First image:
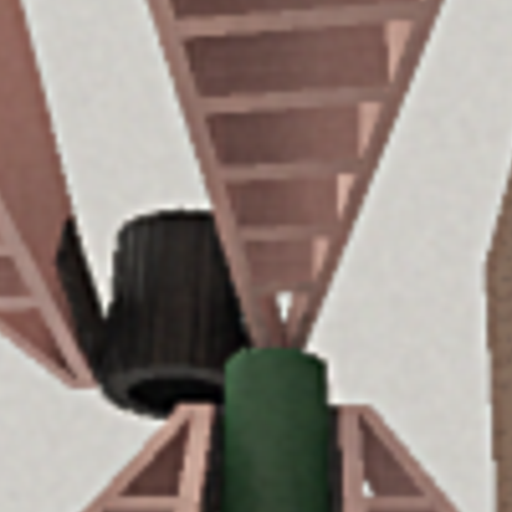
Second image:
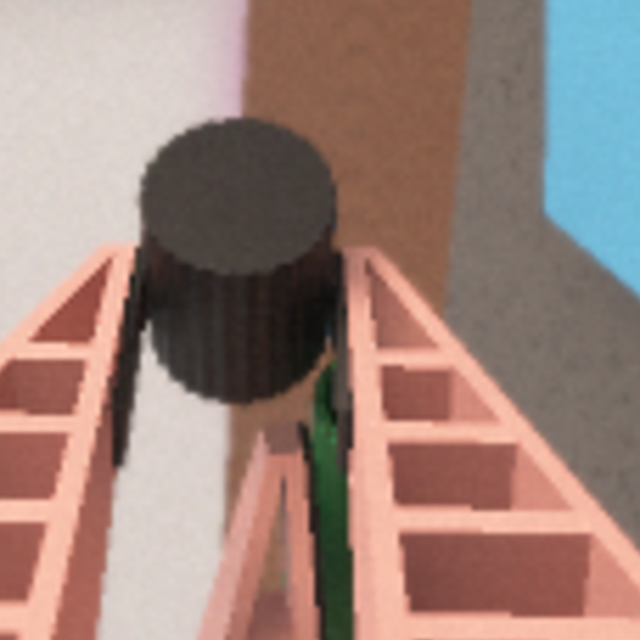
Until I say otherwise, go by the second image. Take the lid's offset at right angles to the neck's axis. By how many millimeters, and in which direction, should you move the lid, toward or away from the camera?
7.0 mm toward the camera
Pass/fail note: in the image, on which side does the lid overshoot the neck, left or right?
Left
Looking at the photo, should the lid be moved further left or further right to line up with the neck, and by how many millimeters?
Further right, 12.4 mm
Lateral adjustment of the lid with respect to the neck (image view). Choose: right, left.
Right
